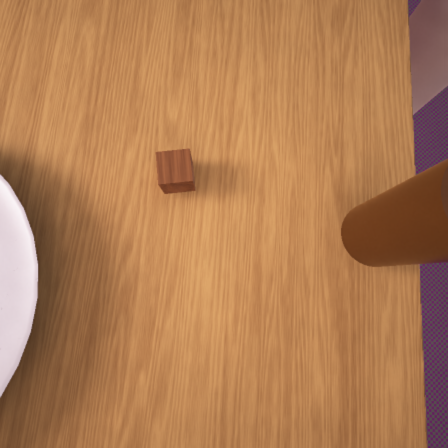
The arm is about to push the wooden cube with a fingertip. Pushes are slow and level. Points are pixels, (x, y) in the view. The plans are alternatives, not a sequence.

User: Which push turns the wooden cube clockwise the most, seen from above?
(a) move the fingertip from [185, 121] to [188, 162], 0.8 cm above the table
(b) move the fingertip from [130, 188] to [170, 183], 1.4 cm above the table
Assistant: (a)

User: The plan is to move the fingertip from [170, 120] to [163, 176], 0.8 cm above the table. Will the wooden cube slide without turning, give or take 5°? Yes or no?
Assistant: No

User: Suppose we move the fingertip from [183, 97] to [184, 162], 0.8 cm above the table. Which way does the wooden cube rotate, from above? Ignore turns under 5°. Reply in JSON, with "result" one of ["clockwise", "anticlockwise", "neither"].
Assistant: {"result": "clockwise"}

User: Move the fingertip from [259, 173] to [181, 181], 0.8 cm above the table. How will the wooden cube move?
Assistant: It slides, and turns clockwise by about 45° (seen from above).

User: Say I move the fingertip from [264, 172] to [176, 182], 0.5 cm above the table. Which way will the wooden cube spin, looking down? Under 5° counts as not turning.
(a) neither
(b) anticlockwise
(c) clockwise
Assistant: c

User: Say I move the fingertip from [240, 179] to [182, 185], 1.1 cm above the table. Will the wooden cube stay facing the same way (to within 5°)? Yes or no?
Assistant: No

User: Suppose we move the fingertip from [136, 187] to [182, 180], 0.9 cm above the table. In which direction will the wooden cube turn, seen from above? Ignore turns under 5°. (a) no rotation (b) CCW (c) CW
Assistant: b

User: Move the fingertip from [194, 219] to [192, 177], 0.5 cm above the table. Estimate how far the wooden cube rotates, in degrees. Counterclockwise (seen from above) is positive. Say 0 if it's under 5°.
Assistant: 48

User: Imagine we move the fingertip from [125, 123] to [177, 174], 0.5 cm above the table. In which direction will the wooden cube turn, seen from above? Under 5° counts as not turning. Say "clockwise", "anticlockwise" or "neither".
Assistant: anticlockwise
